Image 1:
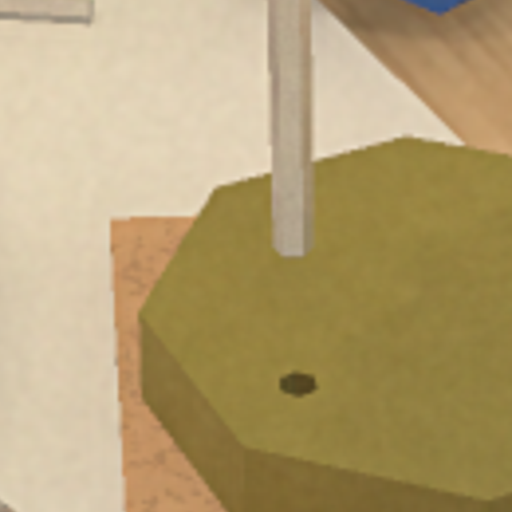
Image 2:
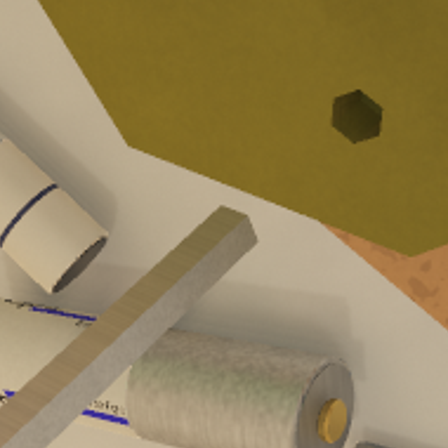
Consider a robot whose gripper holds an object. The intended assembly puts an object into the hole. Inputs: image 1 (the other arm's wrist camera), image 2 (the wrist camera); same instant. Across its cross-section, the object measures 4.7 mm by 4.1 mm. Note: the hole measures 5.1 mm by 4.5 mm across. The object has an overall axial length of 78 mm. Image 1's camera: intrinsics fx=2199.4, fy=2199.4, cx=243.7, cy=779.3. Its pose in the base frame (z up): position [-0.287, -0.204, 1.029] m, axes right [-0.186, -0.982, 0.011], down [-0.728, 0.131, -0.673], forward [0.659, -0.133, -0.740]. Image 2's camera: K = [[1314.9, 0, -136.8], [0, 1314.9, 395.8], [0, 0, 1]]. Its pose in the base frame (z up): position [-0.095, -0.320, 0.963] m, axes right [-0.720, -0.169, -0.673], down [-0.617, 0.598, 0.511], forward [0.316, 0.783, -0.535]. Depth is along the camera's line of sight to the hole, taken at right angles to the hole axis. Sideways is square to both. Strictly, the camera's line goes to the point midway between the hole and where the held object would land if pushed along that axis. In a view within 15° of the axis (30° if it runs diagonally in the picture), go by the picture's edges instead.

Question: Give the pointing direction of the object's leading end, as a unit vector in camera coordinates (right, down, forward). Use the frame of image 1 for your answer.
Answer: [0.03, 0.65, 0.76]
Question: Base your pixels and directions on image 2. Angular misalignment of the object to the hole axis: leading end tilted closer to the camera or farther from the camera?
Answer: Closer
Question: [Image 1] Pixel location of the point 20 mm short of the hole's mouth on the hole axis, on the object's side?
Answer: (302, 245)
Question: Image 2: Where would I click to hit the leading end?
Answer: (233, 229)
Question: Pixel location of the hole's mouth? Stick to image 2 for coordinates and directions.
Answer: (356, 116)
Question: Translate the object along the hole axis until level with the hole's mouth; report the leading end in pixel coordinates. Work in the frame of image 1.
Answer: (289, 386)
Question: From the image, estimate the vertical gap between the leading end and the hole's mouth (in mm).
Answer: 19.9 mm
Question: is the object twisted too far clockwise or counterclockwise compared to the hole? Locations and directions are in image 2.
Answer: counterclockwise
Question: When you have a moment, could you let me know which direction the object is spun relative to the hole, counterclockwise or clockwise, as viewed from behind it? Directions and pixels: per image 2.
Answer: Counterclockwise
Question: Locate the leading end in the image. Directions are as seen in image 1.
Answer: (293, 248)
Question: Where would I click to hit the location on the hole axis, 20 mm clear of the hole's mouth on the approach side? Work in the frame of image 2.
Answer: (236, 218)
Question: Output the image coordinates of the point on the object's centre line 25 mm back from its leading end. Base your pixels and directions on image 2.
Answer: (46, 405)
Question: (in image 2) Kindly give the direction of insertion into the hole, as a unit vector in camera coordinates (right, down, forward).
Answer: [0.67, -0.51, 0.53]
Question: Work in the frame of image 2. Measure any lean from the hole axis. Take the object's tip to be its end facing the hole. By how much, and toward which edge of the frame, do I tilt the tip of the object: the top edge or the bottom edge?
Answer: 2° toward the bottom edge
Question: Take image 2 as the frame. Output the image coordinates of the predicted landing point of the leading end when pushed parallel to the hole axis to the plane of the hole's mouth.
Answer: (352, 128)
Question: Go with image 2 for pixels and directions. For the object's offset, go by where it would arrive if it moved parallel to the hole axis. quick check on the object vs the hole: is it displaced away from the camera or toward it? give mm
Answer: away from the camera, 1.0 mm
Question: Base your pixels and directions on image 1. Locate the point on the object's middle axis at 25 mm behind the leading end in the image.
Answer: (290, 54)
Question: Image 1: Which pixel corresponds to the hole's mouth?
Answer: (297, 384)
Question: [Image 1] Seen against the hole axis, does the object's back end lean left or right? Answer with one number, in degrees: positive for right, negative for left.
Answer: -2
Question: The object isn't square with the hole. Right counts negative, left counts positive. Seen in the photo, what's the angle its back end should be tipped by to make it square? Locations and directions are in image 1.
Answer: -2°
